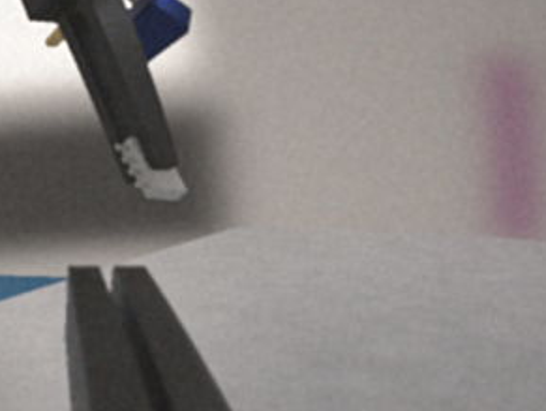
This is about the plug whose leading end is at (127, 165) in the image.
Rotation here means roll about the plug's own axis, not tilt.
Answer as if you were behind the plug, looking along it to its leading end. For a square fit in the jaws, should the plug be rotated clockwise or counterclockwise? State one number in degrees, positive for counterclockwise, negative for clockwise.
13.8
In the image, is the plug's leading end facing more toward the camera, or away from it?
Toward
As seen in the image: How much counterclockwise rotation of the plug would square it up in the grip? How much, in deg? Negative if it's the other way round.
-13.8
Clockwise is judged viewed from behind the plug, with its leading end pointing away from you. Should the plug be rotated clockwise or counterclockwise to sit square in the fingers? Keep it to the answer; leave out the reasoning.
Counterclockwise
